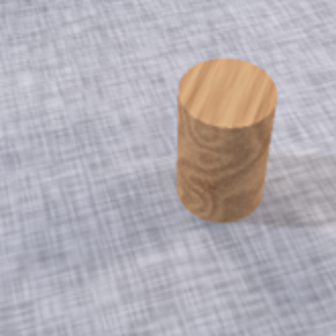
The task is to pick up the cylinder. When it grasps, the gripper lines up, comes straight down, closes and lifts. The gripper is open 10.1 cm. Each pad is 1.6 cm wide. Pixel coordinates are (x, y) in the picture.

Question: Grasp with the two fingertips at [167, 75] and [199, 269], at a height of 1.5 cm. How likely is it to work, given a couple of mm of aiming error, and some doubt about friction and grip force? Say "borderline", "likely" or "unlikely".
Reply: borderline
